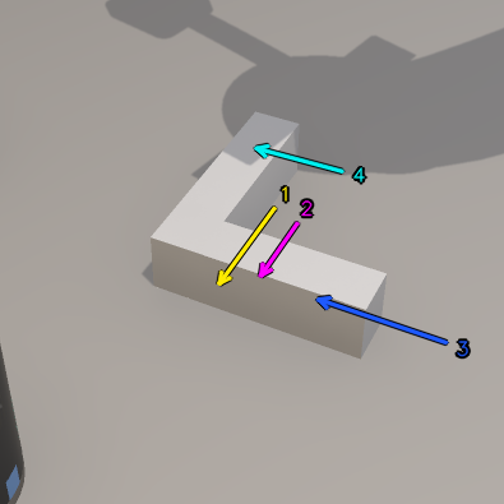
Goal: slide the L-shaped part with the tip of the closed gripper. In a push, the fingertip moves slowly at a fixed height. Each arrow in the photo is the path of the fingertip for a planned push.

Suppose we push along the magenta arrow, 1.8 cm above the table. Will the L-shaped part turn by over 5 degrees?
Yes.

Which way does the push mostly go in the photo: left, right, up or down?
down
